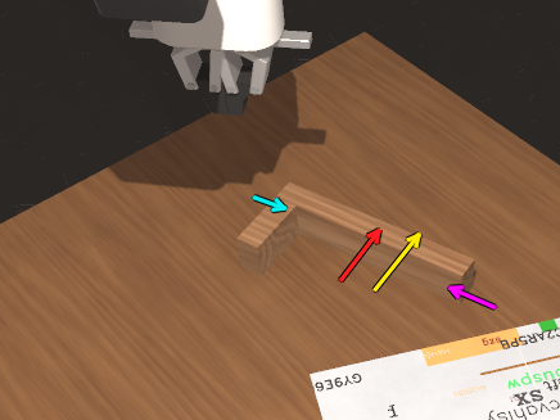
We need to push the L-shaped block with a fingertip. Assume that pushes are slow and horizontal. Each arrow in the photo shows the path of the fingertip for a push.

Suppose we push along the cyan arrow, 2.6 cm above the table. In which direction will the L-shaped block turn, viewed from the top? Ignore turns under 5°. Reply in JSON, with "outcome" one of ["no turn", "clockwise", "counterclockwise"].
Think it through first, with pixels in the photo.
The push goes from (254, 197) to (284, 208).
In the photo, it goes mostly right.
The center of mass is at (347, 240). Projected to the push's height, it's at (346, 230).
The push's line passes through the center of mass.
Pushing right, through the center of mass, slides it with almost no turn.
Answer: {"outcome": "no turn"}
